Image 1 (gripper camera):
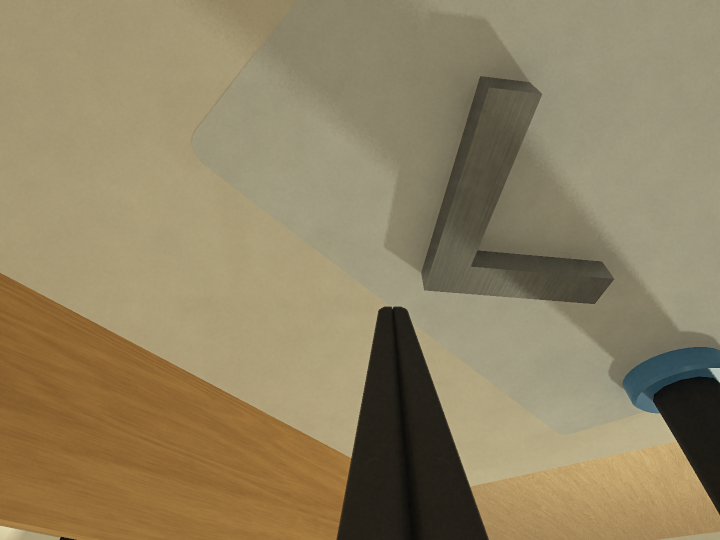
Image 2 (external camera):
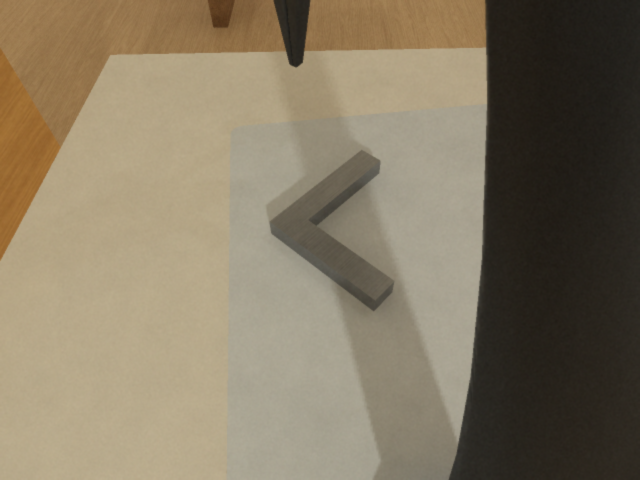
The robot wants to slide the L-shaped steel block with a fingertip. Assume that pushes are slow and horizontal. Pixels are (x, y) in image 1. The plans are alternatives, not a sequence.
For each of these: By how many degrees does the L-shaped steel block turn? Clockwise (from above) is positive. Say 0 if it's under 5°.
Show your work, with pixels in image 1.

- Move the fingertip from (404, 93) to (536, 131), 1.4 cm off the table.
Center of mass: (497, 238)
Looking along the push, its line passes 7.1 cm left of the center of mass.
Pushing on the left turns it clockwise.
Answer: 20

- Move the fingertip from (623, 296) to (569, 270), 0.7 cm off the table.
Center of mass: (497, 238)
The line of the push goes through the center of mass.
That leaves almost no lever to turn it.
Answer: 0

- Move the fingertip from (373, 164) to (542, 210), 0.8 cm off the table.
Center of mass: (497, 238)
Looking along the push, its line passes 2.6 cm left of the center of mass.
Pushing on the left turns it clockwise.
Answer: 29

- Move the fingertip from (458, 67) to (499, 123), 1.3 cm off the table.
Center of mass: (497, 238)
Looking along the push, its line passes 4.0 cm left of the center of mass.
Pushing on the left turns it clockwise.
Answer: 10

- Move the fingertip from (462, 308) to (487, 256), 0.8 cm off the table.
Center of mass: (497, 238)
Looking along the push, its line passes 0.1 cm left of the center of mass.
That leaves almost no lever to turn it.
Answer: 0

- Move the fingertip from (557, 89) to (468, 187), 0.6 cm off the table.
Center of mass: (497, 238)
Looking along the push, its line passes 4.0 cm right of the center of mass.
Pushing on the right turns it counterclockwise.
Answer: -16

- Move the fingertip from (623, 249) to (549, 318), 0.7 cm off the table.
Center of mass: (497, 238)
Looking along the push, its line passes 8.7 cm left of the center of mass.
Pushing on the left turns it clockwise.
Answer: 32

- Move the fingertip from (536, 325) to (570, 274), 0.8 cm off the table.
Center of mass: (497, 238)
Looking along the push, its line passes 6.4 cm right of the center of mass.
Pushing on the right turns it counterclockwise.
Answer: -12
